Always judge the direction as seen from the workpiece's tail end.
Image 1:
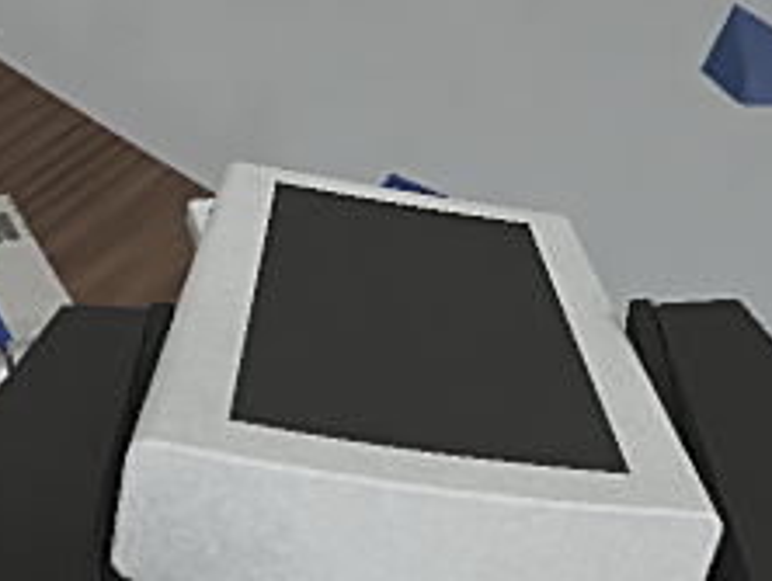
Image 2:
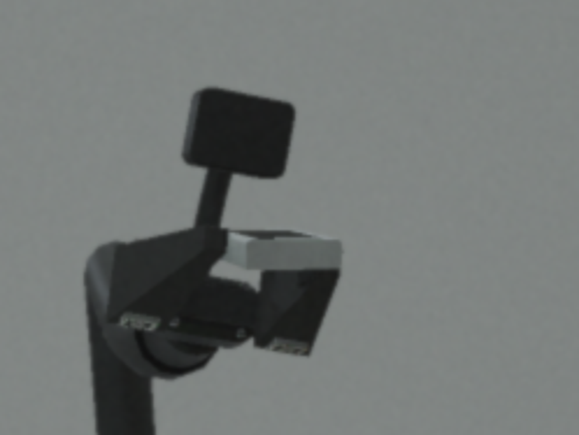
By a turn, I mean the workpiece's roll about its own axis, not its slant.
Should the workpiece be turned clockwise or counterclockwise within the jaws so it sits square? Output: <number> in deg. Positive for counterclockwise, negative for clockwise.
10.7
